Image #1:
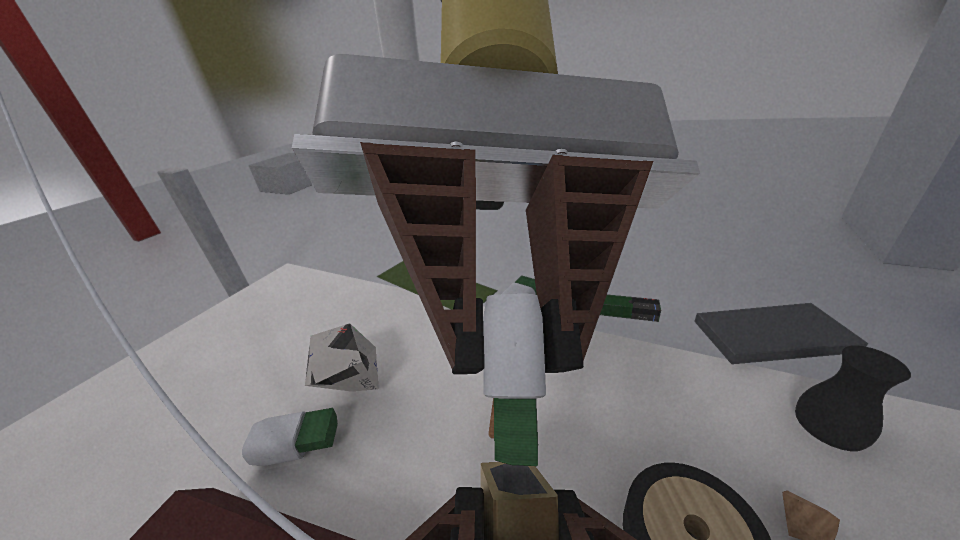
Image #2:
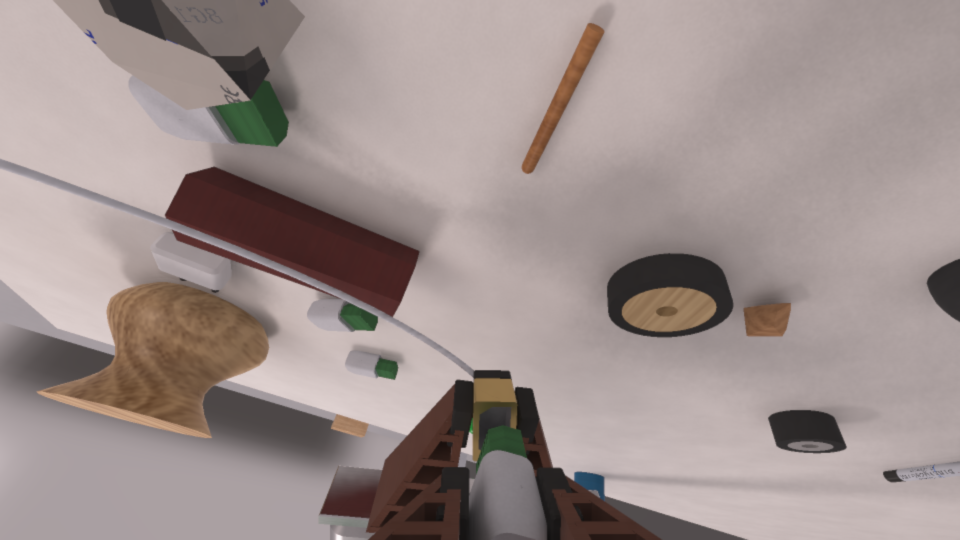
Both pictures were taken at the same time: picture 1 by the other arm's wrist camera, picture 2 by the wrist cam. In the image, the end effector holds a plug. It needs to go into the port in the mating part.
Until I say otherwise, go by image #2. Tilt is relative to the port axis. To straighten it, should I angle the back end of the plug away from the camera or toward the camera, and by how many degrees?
Away from the camera, 2.7 degrees
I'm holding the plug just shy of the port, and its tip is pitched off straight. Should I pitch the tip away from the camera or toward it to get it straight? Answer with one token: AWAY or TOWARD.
TOWARD
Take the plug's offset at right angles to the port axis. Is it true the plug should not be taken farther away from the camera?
Yes
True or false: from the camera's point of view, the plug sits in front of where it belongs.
False
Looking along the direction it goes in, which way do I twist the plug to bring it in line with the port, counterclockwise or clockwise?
Twist it 16.8° counterclockwise.
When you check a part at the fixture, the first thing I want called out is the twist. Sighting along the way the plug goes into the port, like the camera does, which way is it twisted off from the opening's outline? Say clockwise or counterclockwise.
clockwise
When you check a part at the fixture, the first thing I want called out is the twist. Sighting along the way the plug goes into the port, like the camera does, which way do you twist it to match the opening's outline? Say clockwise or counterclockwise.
counterclockwise
